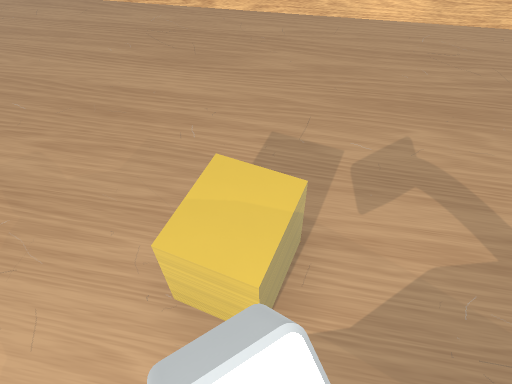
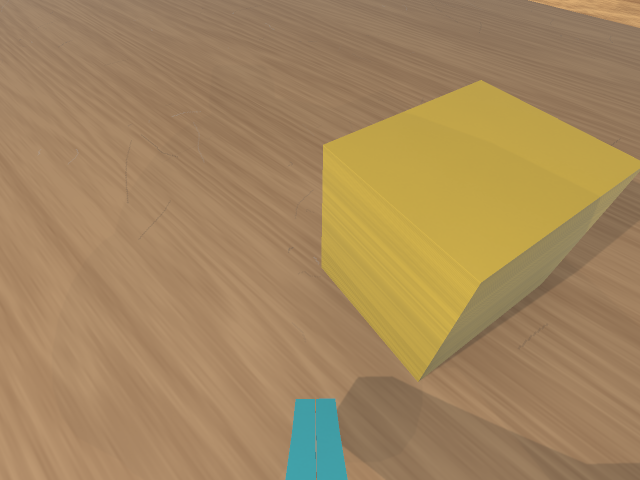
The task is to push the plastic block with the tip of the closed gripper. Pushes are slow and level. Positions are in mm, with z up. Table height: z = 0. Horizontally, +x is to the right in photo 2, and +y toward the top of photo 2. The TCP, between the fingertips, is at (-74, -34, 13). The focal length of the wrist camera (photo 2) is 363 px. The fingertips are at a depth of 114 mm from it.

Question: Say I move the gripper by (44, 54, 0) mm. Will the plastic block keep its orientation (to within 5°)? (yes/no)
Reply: yes

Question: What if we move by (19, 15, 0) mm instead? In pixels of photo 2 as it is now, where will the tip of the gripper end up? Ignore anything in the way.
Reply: (372, 369)

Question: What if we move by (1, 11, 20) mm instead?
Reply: (319, 358)

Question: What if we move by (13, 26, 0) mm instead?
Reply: (352, 338)

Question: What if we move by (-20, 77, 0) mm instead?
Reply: (272, 232)

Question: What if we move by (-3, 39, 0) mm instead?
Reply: (307, 307)

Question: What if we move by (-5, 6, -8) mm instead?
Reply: (302, 405)
